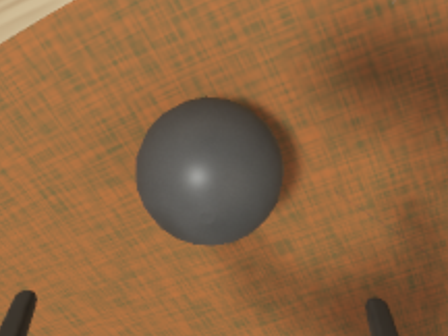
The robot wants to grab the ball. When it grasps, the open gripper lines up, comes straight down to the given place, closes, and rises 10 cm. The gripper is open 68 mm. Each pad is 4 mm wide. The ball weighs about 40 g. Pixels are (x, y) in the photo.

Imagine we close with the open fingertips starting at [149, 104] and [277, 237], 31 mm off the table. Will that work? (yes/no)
yes
